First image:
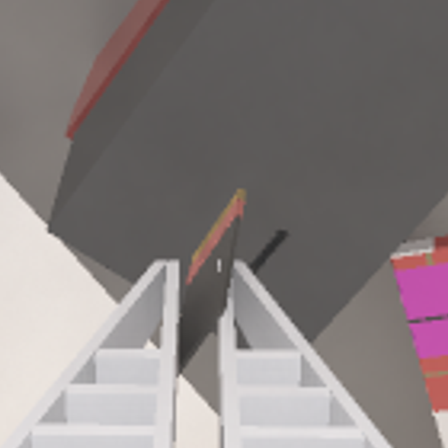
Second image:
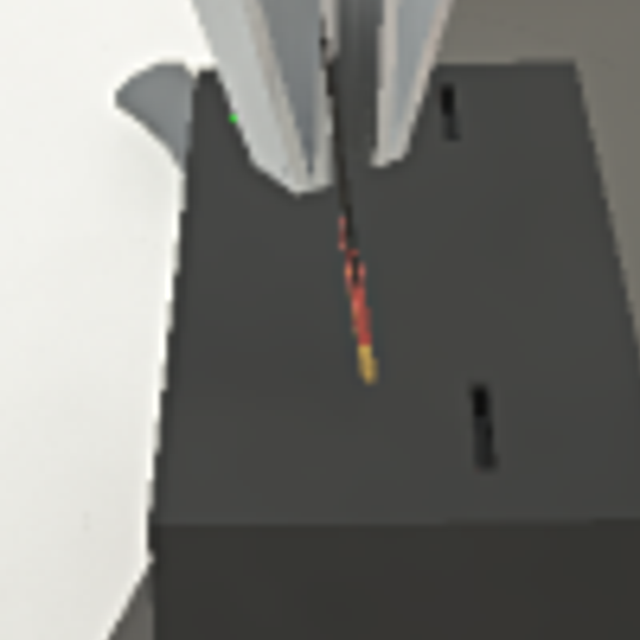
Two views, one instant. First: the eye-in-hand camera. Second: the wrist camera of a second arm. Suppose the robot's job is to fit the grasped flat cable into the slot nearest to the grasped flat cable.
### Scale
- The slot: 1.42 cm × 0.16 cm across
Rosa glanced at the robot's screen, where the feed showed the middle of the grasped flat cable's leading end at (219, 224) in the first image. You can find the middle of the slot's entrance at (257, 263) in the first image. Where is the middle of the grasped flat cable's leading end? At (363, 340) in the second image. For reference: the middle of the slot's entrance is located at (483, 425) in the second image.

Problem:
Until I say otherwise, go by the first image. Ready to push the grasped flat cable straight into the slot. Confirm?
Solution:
No. Swing the grasped flat cable's tail end 5° right and 4° to the far side, pivoting on its tip. Turn it 4° clockwise, as seen from its tail end. Shift the grasped flat cable 5.7 mm right and 11.1 mm to the far side. Then slide it straight in.
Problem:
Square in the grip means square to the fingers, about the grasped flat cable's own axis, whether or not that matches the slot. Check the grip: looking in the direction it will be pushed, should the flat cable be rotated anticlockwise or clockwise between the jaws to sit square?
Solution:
It should be rotated anticlockwise between the jaws.
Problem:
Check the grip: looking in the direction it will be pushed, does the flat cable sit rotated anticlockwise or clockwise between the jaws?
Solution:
It sits rotated clockwise between the jaws.
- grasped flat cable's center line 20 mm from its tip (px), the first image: (207, 282)
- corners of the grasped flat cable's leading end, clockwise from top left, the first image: (239, 187), (245, 191), (199, 259), (193, 256)
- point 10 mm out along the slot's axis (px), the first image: (260, 295)
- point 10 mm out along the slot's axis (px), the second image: (486, 339)
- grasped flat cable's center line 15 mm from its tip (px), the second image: (345, 207)
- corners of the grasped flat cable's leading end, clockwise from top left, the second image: (351, 303), (362, 301), (375, 379), (364, 380)
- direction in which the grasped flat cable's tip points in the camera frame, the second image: [0.15, 0.90, 0.41]
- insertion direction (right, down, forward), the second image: [0.04, 0.91, 0.41]
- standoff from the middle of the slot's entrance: 6.8 mm
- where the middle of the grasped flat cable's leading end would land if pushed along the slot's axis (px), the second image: (362, 397)
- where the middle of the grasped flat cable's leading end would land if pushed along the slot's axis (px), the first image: (218, 204)
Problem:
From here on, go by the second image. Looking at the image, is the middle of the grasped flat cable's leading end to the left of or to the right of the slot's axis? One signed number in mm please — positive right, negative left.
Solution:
-11.7
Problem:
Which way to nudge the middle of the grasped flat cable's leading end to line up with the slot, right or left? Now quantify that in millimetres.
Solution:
11.7 mm right
